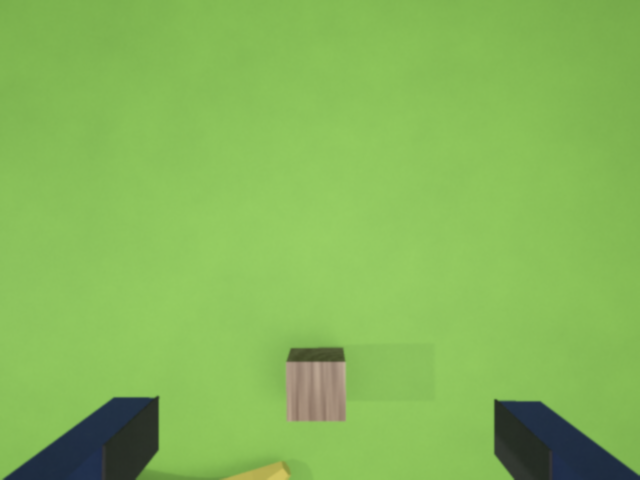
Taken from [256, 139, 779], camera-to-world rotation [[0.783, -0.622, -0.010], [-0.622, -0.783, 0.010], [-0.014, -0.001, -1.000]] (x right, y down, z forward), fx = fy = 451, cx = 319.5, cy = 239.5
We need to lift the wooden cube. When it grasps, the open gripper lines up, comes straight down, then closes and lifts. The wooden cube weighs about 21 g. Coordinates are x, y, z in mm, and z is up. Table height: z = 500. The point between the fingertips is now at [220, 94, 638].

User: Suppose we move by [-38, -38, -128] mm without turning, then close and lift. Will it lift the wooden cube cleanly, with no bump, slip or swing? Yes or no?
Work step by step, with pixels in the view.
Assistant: Open fingertips: [228, 425] and [403, 427]
Their height above the table: 9 mm
Way in: clear.
Between the pads: nothing. They close 3 mm to the side of it.
Answer: No

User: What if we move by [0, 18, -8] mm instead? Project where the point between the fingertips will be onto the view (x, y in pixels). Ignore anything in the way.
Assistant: [292, 372]

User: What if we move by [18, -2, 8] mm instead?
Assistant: [376, 402]

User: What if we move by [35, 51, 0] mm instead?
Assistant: [313, 228]

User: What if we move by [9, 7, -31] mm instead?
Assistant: [332, 362]

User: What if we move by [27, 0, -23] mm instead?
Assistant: [384, 352]

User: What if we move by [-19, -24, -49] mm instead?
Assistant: [326, 448]

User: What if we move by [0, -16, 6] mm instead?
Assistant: [358, 474]
